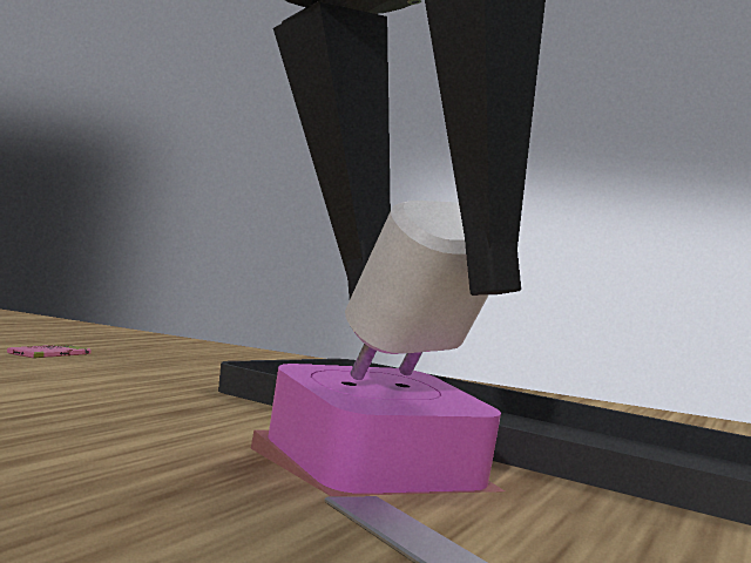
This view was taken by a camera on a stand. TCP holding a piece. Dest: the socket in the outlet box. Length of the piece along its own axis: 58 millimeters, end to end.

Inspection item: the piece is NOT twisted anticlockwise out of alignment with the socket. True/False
False

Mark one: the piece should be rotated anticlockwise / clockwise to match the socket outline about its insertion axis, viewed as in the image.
clockwise

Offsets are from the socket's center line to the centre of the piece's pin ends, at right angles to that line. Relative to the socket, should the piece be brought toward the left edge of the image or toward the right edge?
It should be brought toward the left edge.

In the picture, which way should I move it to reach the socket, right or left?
left

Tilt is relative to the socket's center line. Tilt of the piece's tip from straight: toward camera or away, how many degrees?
Away, 23°

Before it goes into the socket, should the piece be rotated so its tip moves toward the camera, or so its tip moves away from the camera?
It should be rotated so its tip moves toward the camera.

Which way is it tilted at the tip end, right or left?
left

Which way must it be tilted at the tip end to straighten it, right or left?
right
